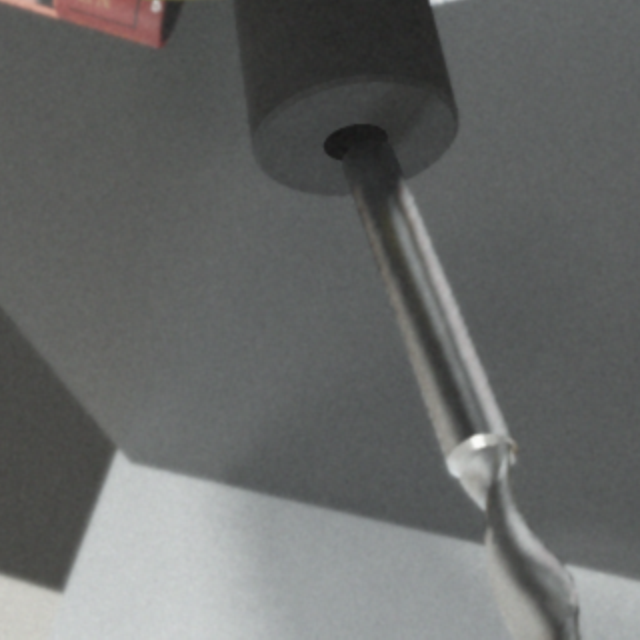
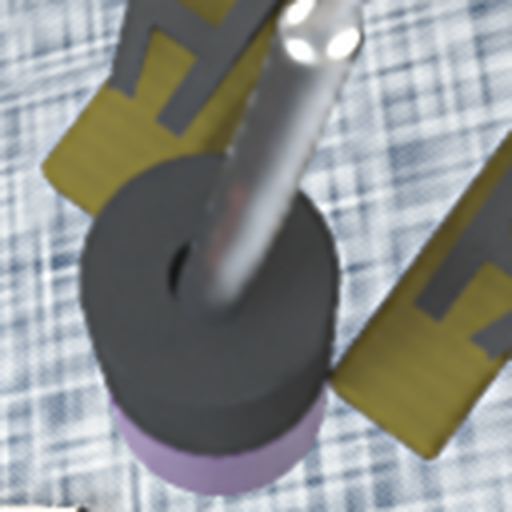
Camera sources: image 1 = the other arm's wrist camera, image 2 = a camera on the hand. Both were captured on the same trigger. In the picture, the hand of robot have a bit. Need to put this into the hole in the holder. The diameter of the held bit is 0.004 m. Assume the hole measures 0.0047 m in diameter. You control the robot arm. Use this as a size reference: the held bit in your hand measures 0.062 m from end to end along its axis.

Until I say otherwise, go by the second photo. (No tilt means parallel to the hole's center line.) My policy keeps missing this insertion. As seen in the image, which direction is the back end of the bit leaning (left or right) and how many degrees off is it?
Right, 12.4 degrees

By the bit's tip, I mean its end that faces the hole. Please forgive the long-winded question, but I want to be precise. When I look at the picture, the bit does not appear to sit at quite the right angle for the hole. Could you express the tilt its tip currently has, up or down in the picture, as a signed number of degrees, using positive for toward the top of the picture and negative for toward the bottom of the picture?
-13.5°

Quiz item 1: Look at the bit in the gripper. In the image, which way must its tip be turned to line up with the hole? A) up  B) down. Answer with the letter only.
A

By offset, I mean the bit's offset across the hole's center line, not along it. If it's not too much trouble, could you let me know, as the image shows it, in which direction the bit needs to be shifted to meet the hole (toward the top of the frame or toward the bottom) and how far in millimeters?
Toward the top of the frame, 1 mm

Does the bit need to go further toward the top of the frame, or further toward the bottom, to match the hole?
Further toward the top
